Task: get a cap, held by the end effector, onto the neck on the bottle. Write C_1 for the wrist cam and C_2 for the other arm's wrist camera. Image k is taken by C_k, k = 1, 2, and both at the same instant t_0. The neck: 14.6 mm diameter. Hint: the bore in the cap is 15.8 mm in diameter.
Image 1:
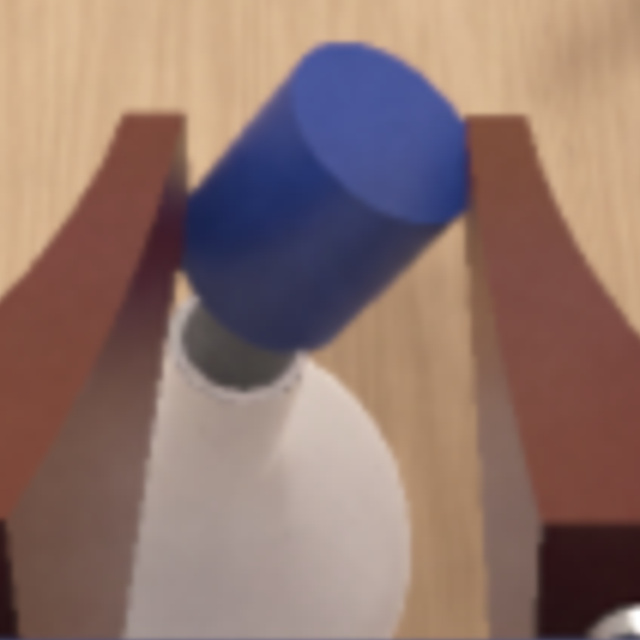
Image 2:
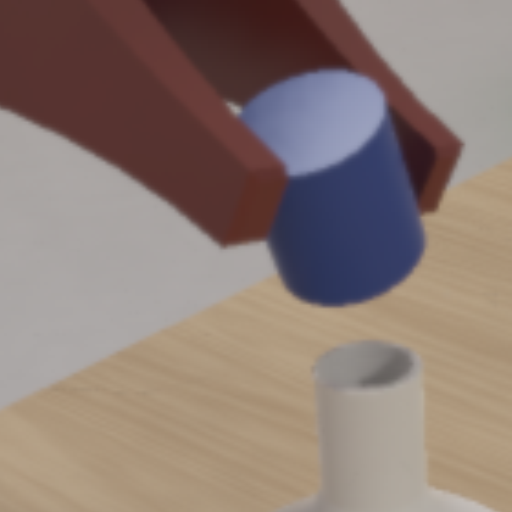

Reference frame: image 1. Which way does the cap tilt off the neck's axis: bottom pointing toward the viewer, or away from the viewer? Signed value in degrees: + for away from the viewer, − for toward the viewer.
-6

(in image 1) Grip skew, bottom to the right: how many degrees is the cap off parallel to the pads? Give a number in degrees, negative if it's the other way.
-32

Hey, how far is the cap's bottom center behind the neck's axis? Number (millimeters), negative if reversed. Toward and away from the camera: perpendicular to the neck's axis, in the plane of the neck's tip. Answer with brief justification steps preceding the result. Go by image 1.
Image 1: bottom at (264, 264), neck at (240, 339)
Image 2: bottom at (352, 254), neck at (367, 364)
Let g be the gap along the axis, d the offset away from image 1's camera, and s the offset to the right in image 1
s ≈ 0.4 mm
In image 1 it looks 7.3 mm out along the axis: 0.55 g + 0.83 d = 7.3
In image 2 it looks 14.3 mm out along the axis: 0.88 g - 0.39 d - 0.27 s = 14.3
Solving: g = 15.7 mm, d = -1.6 mm
Answer: -1.6

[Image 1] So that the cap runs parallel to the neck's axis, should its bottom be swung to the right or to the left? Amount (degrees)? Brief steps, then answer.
Bottom at (264, 264)
20 mm back along its center line: (376, 141)
If it were straight, that would be at (300, 129)
The difference has a component of 77.3 px to the right
At about 11.43 px/mm, that's 77.3 / 11.43 = 6.8 mm
Its upper end leans asin(6.8 / 20) = 20° that way, so its bottom points to the left
Answer: Right, 20 degrees
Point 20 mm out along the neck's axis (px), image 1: (271, 221)
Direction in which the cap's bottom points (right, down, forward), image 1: [-0.54, 0.64, 0.54]
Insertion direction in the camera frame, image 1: [-0.21, 0.71, 0.67]
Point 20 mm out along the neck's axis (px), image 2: (360, 226)
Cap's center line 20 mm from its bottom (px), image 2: (309, 134)
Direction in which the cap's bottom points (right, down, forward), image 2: [0.25, 0.67, 0.70]
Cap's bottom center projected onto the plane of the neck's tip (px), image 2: (357, 361)
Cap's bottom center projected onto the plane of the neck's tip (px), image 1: (240, 353)
